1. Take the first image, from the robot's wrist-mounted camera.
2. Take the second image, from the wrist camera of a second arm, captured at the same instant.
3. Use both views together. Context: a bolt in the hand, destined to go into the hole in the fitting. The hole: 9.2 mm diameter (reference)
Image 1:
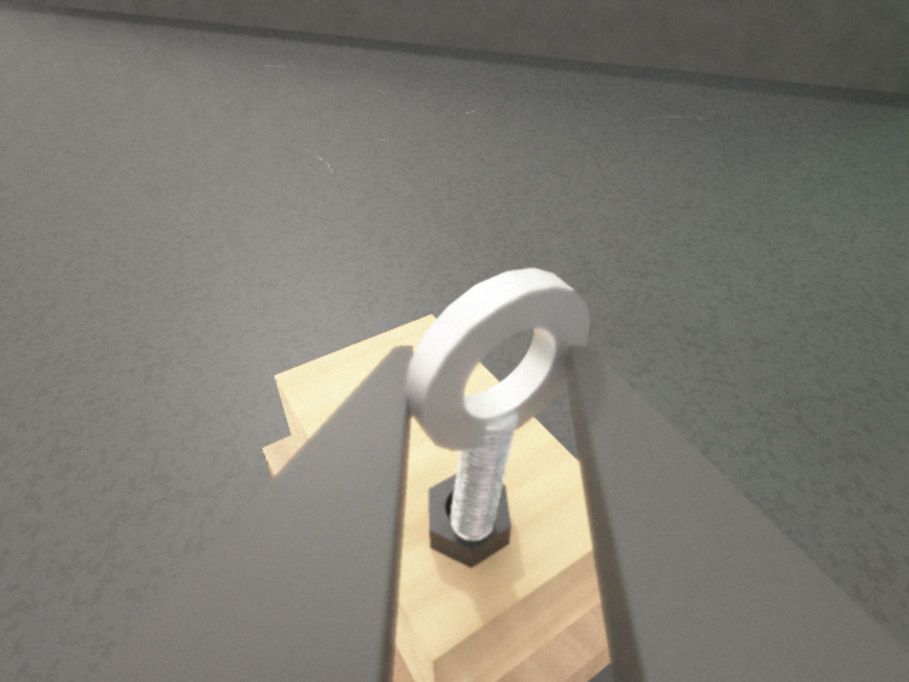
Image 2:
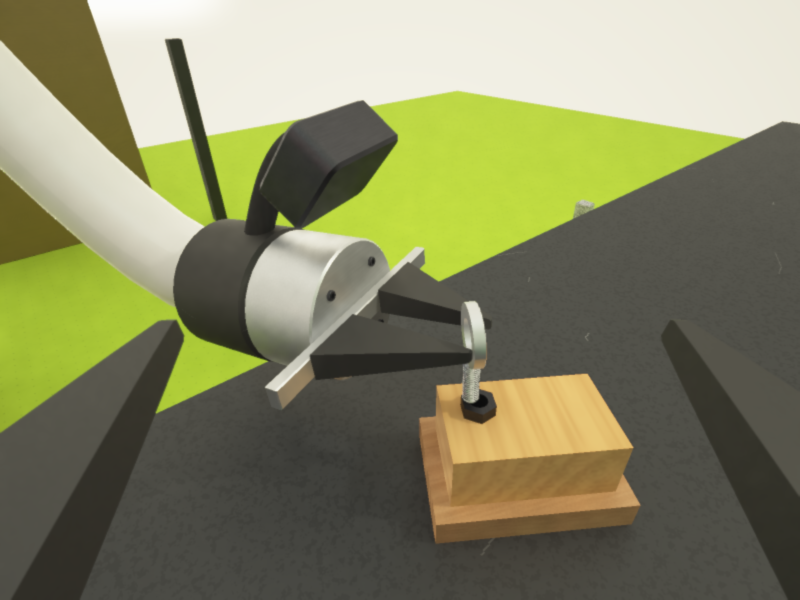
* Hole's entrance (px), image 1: [468, 506]
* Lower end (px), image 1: [471, 521]
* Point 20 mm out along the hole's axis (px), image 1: [469, 438]
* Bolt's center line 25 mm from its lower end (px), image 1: [488, 433]
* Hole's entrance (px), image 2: [478, 400]
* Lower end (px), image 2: [470, 396]
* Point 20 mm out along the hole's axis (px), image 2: [481, 369]
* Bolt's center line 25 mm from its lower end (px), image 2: [472, 360]
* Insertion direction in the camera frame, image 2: [0.02, 0.83, 0.56]
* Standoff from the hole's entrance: 1.3 mm
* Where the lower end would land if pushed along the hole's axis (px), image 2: [470, 398]
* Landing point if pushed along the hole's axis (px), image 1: [471, 525]
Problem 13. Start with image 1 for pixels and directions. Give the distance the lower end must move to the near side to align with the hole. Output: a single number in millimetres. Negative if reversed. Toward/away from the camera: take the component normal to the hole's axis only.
-4.0
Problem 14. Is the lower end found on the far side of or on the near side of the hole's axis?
Near side
